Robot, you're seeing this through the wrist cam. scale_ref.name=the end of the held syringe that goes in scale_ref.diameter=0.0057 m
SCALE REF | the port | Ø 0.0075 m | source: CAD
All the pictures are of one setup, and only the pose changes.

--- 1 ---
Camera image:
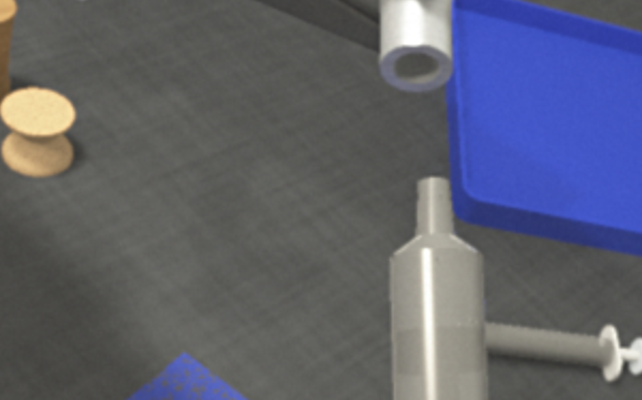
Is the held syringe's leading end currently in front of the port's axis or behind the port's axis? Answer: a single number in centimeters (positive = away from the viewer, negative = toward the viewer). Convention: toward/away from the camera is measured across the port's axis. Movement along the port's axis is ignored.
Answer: 0.34

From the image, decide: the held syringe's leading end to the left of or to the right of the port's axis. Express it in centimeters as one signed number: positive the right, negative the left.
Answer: 0.24

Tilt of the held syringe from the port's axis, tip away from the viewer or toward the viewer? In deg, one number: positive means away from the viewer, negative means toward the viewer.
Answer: -19.3

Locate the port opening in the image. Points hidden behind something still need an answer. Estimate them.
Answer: (416, 68)

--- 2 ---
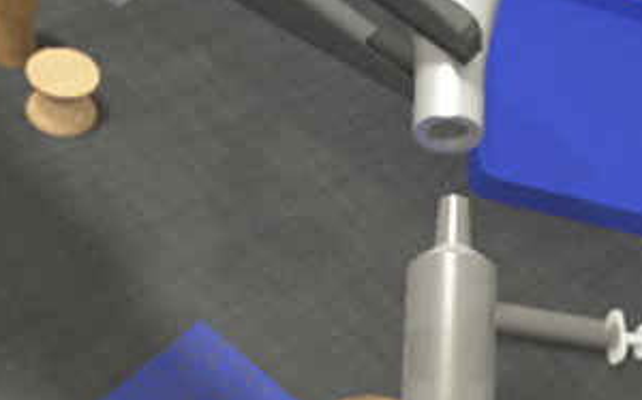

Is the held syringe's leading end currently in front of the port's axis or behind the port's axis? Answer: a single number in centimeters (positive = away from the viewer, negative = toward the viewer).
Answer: 0.32

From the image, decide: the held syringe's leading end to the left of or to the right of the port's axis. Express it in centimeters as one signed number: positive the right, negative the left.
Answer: 0.13

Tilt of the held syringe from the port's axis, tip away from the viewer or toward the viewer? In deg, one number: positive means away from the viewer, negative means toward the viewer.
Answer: -4.1

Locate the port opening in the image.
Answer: (448, 134)

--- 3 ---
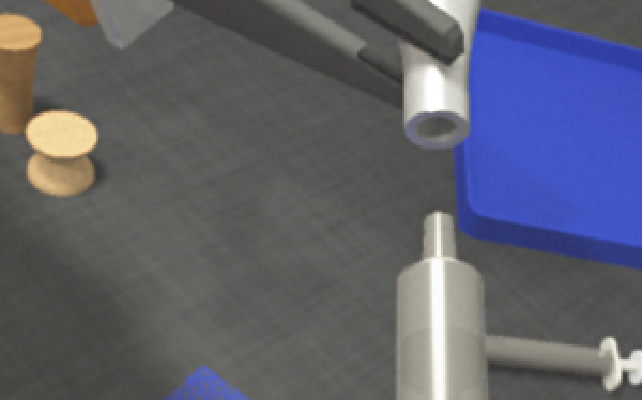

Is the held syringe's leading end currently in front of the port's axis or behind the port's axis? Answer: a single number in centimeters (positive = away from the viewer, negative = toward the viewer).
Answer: 0.00

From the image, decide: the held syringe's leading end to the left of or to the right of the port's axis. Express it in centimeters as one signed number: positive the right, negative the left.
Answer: 0.00

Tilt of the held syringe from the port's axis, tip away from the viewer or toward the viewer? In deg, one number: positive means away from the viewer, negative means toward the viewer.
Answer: 0.0

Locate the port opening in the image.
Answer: (437, 129)
